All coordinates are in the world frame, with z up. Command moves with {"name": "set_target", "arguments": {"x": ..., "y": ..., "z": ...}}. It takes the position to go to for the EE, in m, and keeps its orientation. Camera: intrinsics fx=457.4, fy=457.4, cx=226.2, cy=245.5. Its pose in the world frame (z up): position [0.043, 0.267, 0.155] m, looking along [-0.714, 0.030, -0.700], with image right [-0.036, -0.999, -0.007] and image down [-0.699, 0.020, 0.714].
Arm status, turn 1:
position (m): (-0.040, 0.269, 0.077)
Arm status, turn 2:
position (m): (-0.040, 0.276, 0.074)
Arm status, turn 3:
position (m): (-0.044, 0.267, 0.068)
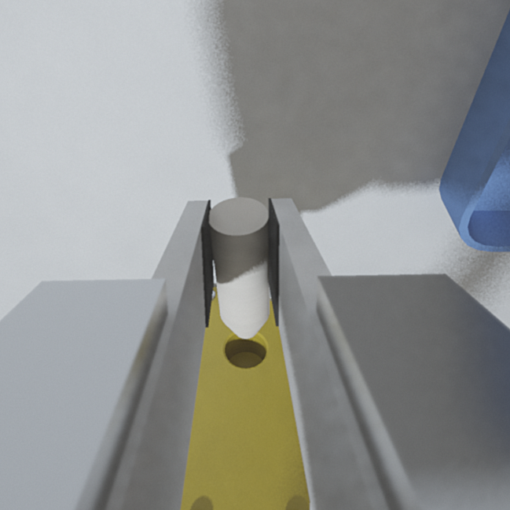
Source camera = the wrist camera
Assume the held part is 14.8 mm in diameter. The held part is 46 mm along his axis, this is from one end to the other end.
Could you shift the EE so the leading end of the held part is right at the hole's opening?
{"name": "set_target", "arguments": {"x": -0.073, "y": 0.267, "z": 0.057}}
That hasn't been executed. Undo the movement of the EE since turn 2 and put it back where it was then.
{"name": "set_target", "arguments": {"x": -0.040, "y": 0.276, "z": 0.074}}
